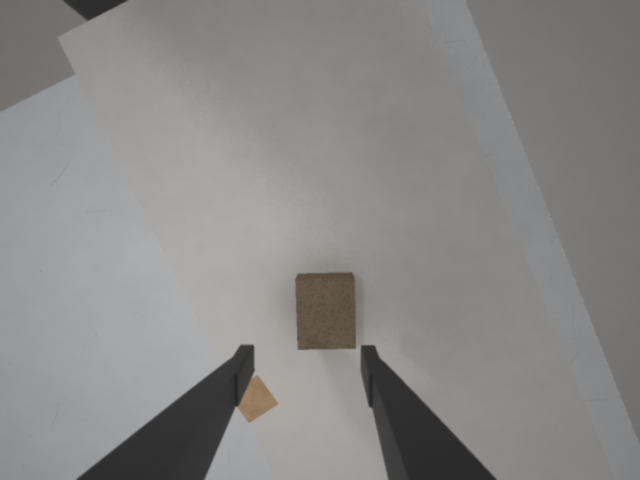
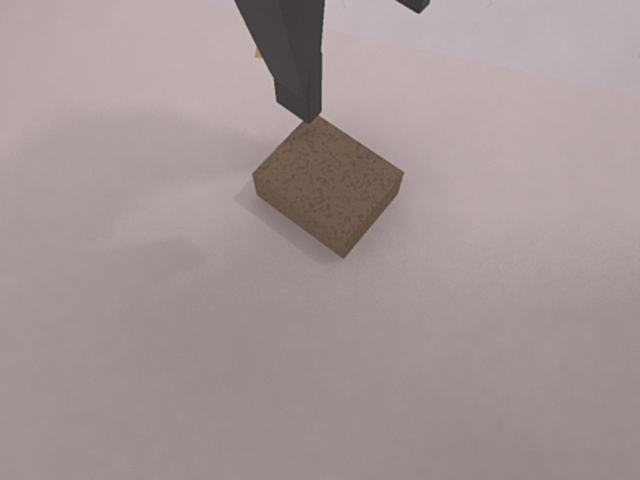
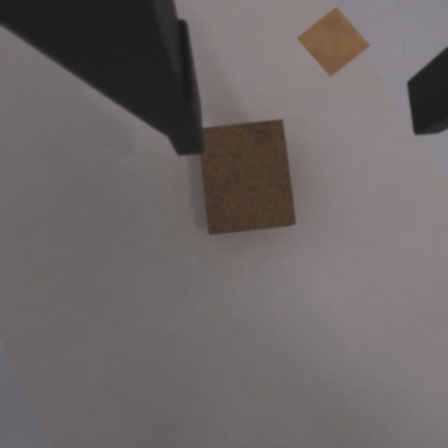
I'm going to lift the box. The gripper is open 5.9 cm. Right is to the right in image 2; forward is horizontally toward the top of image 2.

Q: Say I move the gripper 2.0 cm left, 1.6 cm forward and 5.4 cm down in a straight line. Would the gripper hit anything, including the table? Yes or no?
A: No
